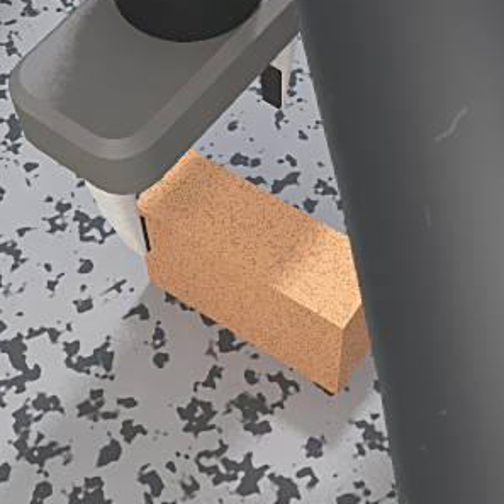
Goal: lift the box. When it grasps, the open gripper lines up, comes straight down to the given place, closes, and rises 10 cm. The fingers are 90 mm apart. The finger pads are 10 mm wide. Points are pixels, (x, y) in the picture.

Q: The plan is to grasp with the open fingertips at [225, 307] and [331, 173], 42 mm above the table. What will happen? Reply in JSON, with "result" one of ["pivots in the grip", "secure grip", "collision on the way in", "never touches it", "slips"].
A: {"result": "secure grip"}
